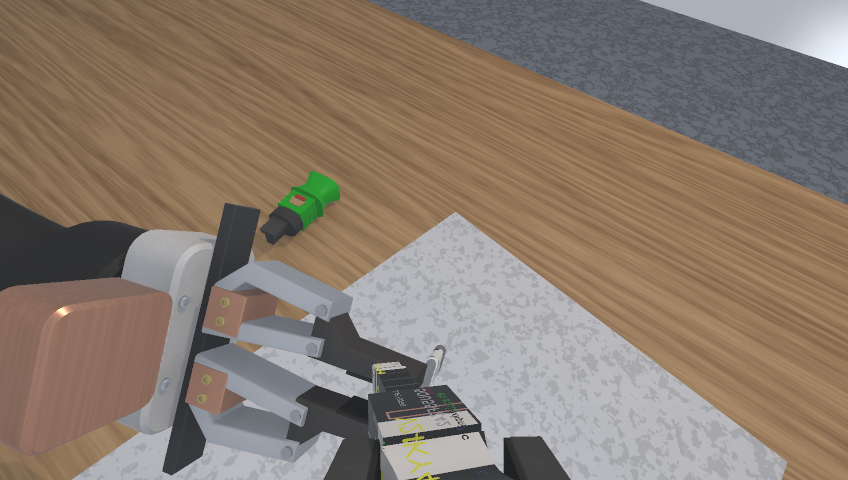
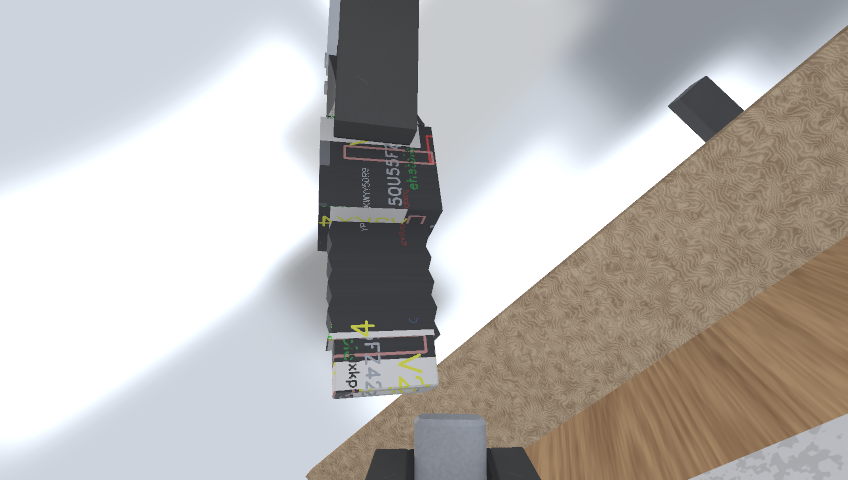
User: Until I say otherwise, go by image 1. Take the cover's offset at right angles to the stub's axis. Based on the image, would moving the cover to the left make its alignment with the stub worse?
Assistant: Yes

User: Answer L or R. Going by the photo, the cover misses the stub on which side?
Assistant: L

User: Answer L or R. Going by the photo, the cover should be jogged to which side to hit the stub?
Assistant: R

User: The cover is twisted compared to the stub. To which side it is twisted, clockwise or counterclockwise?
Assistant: Counterclockwise

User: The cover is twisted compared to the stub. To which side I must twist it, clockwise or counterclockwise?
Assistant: Clockwise

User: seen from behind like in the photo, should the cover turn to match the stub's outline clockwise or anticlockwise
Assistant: clockwise

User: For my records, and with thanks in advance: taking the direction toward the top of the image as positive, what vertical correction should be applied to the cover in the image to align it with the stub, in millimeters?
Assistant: -13.2 mm

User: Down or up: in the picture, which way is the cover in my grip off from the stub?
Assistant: up

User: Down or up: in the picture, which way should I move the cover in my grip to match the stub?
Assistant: down

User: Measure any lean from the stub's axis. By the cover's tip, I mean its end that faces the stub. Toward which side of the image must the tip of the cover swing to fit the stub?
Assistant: Right
